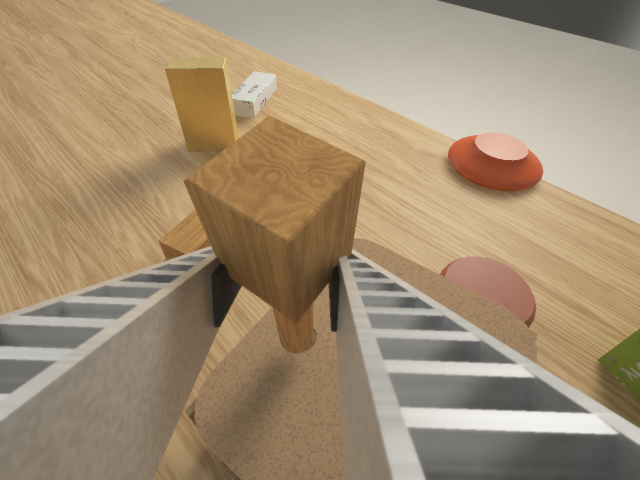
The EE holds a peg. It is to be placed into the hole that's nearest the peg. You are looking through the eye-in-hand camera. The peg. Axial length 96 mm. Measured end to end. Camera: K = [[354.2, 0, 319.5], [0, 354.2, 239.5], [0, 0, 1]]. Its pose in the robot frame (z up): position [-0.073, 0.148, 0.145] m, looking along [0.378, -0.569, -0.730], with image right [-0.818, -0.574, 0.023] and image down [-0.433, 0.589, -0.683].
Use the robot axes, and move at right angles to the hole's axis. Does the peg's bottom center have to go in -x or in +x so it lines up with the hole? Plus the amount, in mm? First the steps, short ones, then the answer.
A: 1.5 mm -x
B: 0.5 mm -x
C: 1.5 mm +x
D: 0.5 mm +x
Move right ≈ 1.4 mm, along [-0.77, -0.64, 0.00]
Move away from the camera ≈ 4.1 mm, along [0.64, -0.77, 0.00]
x: 1.4 × -0.77 + 4.1 × 0.64 = 1.5 mm
Final answer: C
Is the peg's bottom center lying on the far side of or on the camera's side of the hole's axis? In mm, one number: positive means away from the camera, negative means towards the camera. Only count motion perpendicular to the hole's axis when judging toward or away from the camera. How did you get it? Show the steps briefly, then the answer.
Bottom at [297, 338], hole at [300, 336]
Gap along the axis ≈ 6.6 mm
Pushed straight in, it lands at [297, 345]
Its miss has a component of 8.6 px towards the camera
Scale that way ≈ 2.12 px/mm
Offset = 8.6 / 2.12 = 4.1 mm
Final answer: -4.1
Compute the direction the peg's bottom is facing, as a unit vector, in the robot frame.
[0.07, -0.12, -0.99]
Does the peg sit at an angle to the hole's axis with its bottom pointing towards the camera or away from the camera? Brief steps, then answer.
If it were straight, the peg would be seen about 28° from end-on
It's seen about 20° from end-on
Its rear end leans 28 - 20 = 8° towards the camera, so its bottom points away from the camera
Final answer: Away
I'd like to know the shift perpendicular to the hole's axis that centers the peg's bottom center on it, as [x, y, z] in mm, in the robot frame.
[1.5, -4.0, 0.0]
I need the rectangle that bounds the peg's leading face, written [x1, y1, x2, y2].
[284, 326, 309, 350]
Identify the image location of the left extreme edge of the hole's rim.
[283, 337]
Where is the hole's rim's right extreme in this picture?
[316, 335]
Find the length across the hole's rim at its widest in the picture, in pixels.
33 px
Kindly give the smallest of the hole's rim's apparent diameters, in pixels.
30 px
